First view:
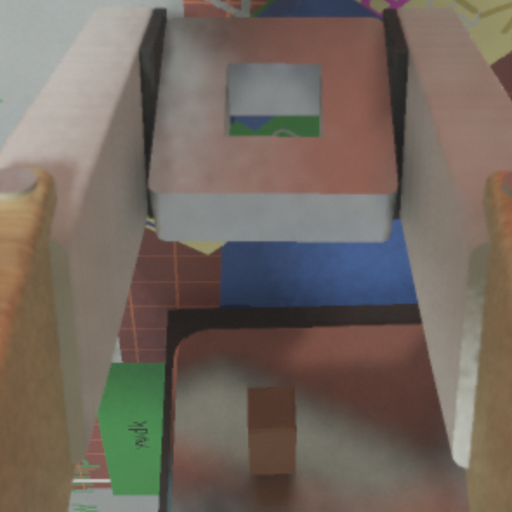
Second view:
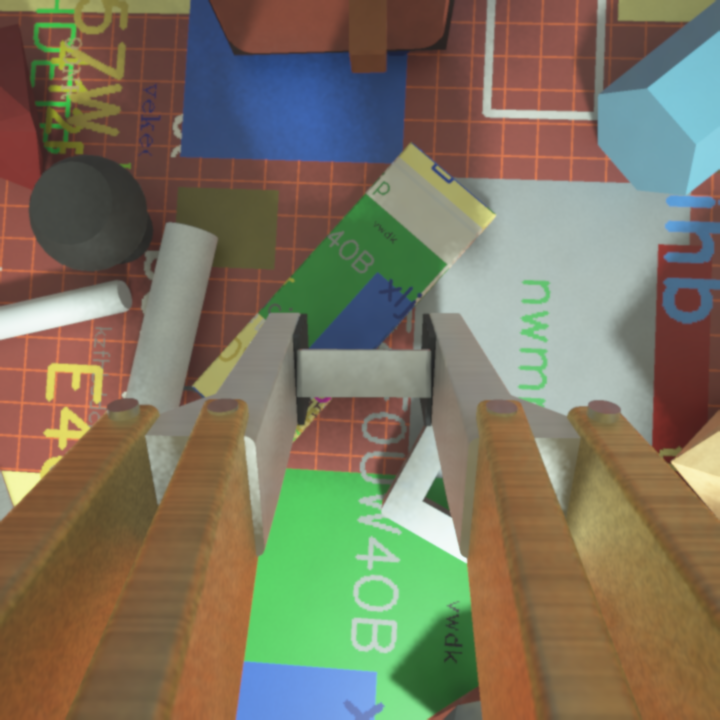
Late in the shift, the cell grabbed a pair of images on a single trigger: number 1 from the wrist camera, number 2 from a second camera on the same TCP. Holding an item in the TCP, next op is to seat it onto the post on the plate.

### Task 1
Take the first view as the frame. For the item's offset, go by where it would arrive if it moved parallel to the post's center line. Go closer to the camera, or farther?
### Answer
Closer.
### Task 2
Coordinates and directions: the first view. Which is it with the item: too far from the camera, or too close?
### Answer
Too far from the camera, 4.5 mm.
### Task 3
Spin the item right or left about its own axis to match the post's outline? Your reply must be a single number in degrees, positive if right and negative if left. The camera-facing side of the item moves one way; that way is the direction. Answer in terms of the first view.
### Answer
+2
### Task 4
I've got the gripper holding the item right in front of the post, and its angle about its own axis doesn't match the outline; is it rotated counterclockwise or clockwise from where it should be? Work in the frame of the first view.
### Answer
It's rotated 2° clockwise from where it should be.
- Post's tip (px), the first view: (271, 408)
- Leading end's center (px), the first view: (274, 150)
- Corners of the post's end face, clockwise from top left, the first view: (250, 389), (291, 388), (292, 427), (251, 428)
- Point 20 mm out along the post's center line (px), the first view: (270, 353)
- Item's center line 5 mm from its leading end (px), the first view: (273, 124)
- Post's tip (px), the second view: (368, 63)
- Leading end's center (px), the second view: (364, 352)
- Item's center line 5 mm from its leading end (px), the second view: (364, 374)
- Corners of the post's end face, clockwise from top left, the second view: (351, 55), (383, 54), (384, 72), (353, 73)
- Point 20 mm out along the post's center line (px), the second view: (368, 150)
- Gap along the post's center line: 65.7 mm
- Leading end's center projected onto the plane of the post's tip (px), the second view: (365, 75)
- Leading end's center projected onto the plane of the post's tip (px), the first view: (275, 383)
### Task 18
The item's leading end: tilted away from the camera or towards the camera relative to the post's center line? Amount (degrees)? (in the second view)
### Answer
0°
